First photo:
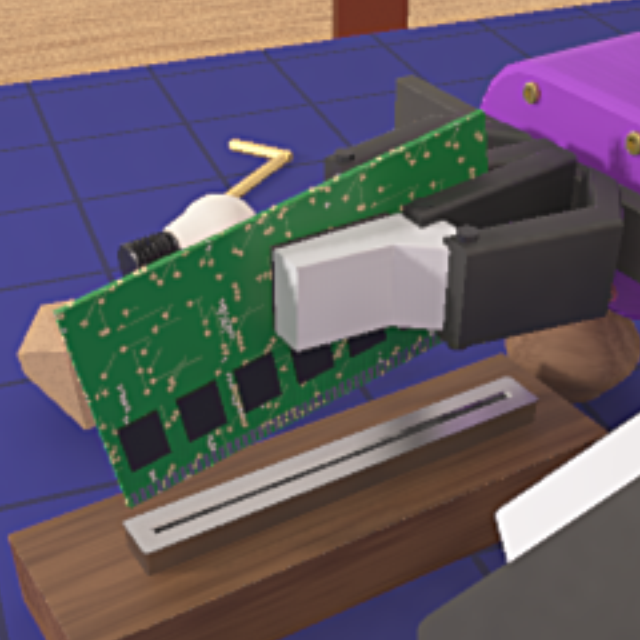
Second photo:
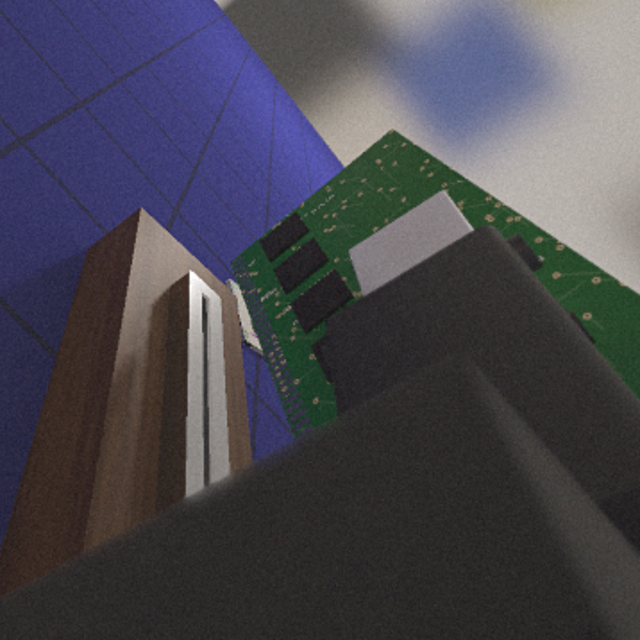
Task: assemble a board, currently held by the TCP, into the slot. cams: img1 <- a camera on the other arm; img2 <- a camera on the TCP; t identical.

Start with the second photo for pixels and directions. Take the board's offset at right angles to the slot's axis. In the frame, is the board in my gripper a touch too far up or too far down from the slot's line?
up
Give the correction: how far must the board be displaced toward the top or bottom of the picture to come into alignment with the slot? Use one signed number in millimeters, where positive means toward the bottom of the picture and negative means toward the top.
+4.3 mm
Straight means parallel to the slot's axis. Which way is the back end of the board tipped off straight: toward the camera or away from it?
The back end is tipped away from the camera.
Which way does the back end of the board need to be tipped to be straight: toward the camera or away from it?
The back end needs to be tipped toward the camera.
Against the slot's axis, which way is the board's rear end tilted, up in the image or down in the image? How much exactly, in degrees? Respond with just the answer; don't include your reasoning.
up, 7°
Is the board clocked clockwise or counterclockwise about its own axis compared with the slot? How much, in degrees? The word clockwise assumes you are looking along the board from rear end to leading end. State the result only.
counterclockwise, 1°
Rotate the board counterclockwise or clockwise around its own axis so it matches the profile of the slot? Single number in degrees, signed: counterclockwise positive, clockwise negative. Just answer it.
-1
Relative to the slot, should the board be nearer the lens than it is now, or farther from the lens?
Nearer
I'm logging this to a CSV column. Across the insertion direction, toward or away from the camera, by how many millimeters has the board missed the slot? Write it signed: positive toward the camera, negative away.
-4.4
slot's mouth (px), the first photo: (342, 457)
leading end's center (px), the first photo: (320, 405)
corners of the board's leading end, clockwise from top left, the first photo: (138, 500), (482, 316), (486, 319), (141, 504)
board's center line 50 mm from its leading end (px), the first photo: (282, 217)
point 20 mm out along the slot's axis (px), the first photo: (343, 389)
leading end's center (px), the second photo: (281, 400)
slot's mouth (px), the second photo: (209, 470)
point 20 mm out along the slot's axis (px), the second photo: (297, 422)
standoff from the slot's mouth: 17.5 mm
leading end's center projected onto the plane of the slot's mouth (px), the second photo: (209, 442)
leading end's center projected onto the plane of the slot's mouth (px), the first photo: (320, 465)
